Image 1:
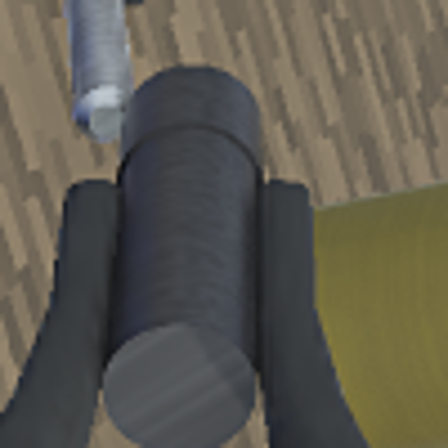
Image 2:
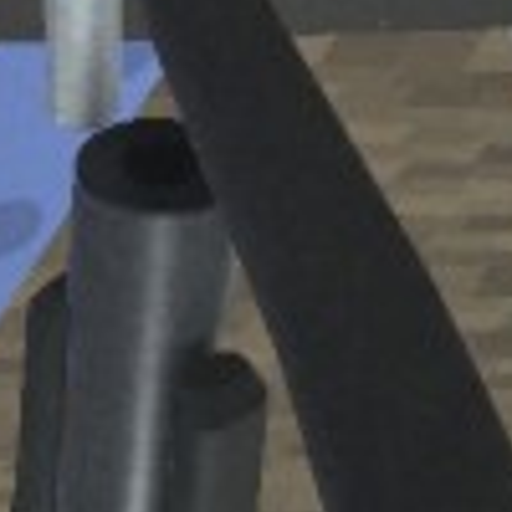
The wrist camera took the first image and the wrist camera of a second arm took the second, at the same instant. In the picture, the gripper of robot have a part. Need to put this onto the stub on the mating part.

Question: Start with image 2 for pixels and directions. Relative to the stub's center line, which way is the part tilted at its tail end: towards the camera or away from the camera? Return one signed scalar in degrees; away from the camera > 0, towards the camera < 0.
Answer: 4

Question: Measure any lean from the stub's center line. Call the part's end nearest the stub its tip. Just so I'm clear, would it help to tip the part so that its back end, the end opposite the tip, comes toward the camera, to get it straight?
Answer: Yes

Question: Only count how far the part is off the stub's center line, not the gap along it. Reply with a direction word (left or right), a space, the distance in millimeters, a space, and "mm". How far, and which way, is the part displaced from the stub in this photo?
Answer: right 5 mm

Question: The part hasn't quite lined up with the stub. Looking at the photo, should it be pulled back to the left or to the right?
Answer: It should be pulled back to the left.

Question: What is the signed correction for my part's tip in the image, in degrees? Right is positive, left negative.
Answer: -5°

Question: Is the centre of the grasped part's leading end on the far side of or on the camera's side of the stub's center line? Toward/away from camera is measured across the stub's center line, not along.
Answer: Camera's side

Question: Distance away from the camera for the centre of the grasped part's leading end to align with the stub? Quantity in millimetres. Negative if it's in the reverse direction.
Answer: 5

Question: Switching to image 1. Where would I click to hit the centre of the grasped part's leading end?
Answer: (192, 125)

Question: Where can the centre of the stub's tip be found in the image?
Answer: (107, 121)

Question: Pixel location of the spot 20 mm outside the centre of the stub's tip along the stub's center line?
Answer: (121, 249)

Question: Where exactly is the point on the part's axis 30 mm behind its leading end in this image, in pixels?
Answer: (182, 323)

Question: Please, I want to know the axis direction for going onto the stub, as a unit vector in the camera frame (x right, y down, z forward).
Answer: [-0.16, -0.40, 0.90]

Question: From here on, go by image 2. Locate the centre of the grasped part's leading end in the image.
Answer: (159, 163)

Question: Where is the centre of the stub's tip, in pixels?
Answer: (84, 121)

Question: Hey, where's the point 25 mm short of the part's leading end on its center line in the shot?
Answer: (133, 469)

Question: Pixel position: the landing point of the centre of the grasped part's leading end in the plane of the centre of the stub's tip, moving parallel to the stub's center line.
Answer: (159, 153)

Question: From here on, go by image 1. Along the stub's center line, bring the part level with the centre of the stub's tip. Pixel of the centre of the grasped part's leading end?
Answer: (192, 121)
